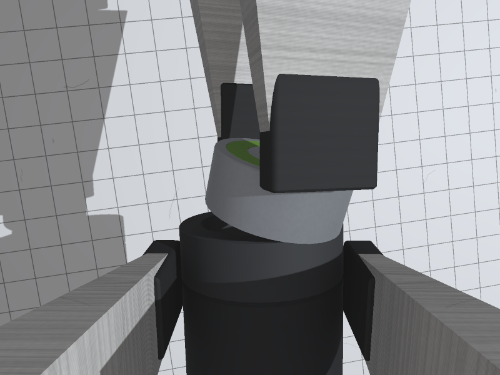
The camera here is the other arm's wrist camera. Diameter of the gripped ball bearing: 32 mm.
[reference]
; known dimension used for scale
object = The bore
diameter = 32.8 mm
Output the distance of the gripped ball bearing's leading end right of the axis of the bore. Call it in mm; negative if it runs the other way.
3
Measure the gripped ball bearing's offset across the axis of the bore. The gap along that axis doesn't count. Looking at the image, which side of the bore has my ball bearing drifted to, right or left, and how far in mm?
Right, 3 mm
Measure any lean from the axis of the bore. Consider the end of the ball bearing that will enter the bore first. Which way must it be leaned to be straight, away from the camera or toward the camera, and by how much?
Toward the camera, 11°
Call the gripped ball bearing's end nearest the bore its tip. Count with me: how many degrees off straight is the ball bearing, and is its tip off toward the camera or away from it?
11 degrees, away from the camera.
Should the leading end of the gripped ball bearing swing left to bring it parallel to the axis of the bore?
No
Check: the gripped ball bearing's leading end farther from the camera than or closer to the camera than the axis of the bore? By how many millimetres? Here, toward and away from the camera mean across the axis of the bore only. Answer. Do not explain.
Closer, 15 mm
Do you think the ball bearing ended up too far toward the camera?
Yes
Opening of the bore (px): (260, 220)
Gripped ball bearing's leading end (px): (273, 209)
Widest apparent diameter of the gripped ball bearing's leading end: 139 px
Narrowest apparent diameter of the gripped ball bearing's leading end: 50 px
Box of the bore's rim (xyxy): [200, 209, 321, 235]
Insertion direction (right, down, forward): [0.03, 0.99, 0.12]
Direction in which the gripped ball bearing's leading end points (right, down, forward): [-0.20, 0.93, 0.31]
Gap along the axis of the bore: 6 mm
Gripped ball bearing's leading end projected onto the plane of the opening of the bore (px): (273, 233)
